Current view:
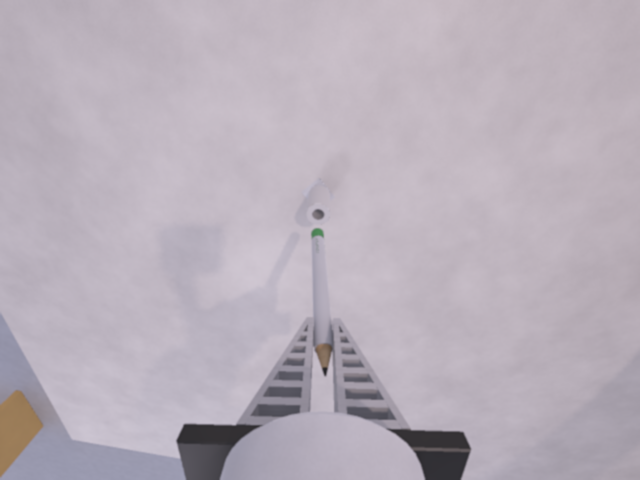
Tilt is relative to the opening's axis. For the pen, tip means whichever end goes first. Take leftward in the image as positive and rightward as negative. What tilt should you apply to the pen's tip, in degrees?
-3°
